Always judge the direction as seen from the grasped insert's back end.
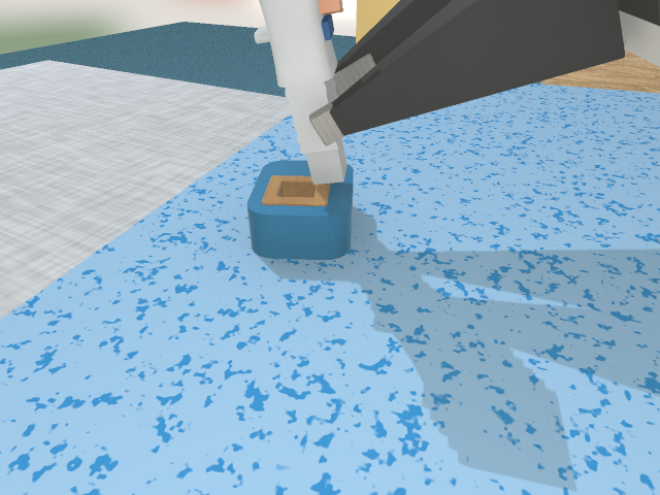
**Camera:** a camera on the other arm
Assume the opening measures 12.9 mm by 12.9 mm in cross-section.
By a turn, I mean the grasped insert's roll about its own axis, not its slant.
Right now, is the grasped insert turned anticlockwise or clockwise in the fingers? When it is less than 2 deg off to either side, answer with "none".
Clockwise

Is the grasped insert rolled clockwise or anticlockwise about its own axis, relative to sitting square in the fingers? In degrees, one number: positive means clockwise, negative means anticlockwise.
14
